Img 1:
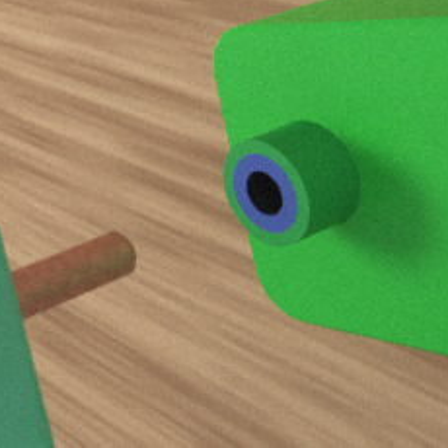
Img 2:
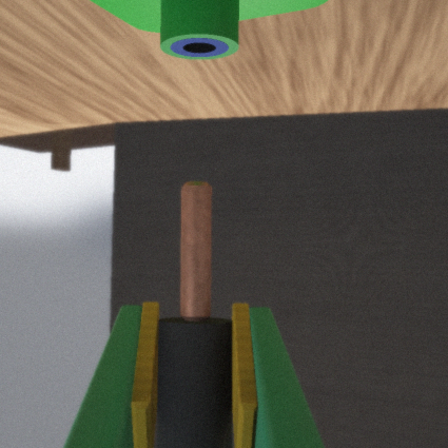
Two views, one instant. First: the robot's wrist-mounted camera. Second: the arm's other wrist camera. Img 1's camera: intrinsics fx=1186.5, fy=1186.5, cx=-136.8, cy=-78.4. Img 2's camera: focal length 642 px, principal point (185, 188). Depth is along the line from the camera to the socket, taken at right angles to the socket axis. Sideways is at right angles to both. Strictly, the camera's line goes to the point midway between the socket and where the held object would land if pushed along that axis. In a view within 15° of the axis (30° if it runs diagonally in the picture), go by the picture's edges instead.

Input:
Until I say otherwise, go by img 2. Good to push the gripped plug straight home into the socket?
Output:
Yes. It's lined up and straight, so slide it straight in.

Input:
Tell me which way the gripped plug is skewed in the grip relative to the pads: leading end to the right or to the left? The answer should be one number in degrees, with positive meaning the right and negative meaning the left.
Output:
0

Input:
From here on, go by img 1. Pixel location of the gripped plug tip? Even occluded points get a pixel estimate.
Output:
(125, 250)

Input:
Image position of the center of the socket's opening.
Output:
(264, 193)

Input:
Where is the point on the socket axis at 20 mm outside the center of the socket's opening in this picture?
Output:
(111, 256)

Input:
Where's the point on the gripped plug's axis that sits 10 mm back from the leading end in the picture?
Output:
(38, 286)

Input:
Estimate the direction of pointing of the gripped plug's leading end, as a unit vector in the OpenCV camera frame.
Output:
[0.85, -0.18, 0.49]

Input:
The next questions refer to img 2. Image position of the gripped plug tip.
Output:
(196, 182)

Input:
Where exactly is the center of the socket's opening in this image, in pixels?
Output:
(199, 47)

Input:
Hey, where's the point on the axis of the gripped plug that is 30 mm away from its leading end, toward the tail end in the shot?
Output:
(194, 415)

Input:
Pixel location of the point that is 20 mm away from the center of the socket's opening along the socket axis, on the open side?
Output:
(197, 193)

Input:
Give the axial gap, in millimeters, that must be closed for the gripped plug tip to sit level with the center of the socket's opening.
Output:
18.5 mm

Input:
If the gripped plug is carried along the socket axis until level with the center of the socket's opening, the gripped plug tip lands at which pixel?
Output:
(198, 47)

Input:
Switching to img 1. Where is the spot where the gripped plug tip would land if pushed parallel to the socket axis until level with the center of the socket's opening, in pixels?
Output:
(265, 192)

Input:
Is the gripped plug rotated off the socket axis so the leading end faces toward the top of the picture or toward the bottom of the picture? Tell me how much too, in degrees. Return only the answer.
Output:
0°

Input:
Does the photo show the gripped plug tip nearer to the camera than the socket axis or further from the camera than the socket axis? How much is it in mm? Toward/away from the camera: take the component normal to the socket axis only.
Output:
Nearer, 0.2 mm
